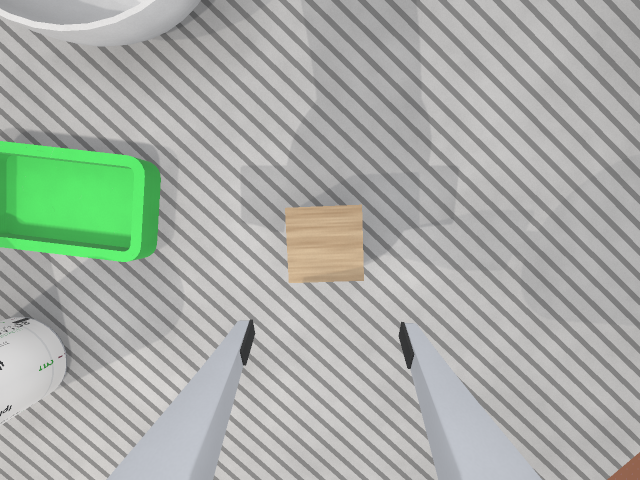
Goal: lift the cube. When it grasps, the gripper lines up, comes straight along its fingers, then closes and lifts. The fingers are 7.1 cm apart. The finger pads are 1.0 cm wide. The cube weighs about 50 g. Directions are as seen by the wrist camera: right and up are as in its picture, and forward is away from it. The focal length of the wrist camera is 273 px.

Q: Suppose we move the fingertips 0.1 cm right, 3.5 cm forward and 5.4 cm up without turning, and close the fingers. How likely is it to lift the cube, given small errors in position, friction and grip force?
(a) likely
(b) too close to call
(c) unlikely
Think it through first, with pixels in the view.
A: Open fingertips: [269, 221] and [384, 221]
Their height above the table: 3.0 cm
Way in: clear.
The fingers overlap it by 1.8 cm from their tips.
Width at the pads: 4.3 cm
Once gripped, the pads press on it head-on.
Weight: about 50 g
Center of mass: [325, 241]
The pads can hold that.
Answer: a
